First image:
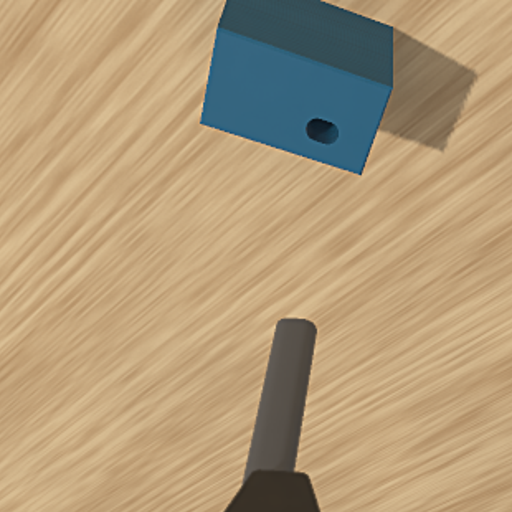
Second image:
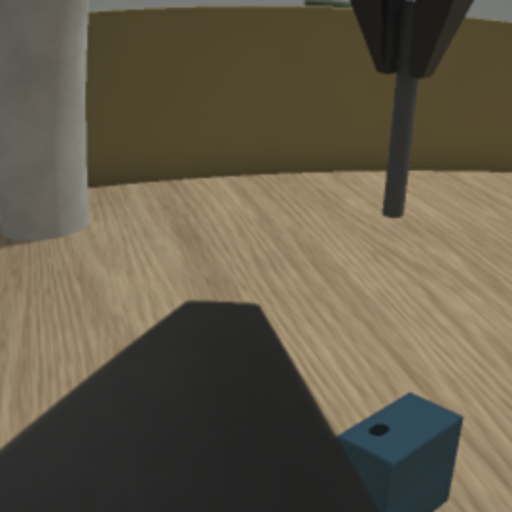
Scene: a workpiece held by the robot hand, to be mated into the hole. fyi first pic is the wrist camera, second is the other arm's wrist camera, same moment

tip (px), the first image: (296, 329)
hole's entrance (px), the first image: (322, 131)
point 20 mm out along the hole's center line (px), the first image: (317, 170)
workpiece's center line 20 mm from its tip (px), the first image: (283, 396)
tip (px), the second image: (392, 214)
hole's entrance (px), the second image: (379, 429)
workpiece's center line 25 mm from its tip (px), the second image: (401, 136)
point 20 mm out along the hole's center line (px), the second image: (384, 380)
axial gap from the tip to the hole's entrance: 77.9 mm
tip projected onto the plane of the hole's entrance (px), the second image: (371, 426)
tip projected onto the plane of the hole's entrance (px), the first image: (318, 143)
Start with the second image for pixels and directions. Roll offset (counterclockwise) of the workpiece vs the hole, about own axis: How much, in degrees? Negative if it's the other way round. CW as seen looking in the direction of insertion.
15
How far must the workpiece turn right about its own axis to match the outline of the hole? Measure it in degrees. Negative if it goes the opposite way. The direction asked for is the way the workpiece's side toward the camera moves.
-15
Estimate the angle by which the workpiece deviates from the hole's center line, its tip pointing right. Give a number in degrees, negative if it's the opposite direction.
-1
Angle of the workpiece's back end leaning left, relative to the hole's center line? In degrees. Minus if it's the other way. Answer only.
-1
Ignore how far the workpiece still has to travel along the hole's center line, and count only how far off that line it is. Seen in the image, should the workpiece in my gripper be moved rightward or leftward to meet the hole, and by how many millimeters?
Rightward, 2.7 mm
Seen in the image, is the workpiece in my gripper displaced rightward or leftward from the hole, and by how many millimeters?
Leftward, 2.7 mm
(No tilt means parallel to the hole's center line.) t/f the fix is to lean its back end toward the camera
true
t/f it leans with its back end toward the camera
false
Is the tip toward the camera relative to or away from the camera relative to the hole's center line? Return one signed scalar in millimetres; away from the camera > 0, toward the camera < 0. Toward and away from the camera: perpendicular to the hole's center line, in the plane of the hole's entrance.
2.0
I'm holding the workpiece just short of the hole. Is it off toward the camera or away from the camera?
It's off away from the camera.
